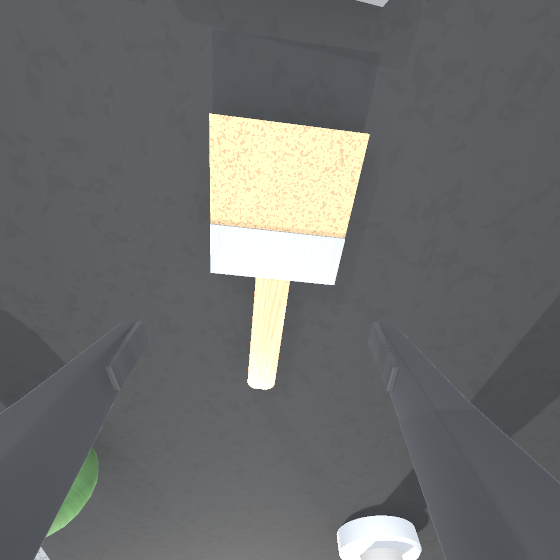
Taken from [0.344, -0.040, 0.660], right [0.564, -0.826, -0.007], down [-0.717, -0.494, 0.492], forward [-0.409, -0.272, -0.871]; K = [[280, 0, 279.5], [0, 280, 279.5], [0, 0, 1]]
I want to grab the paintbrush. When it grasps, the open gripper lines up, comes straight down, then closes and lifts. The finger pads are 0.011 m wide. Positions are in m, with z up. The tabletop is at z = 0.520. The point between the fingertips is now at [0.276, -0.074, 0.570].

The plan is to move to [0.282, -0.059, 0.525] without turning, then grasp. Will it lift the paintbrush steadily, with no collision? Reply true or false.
false
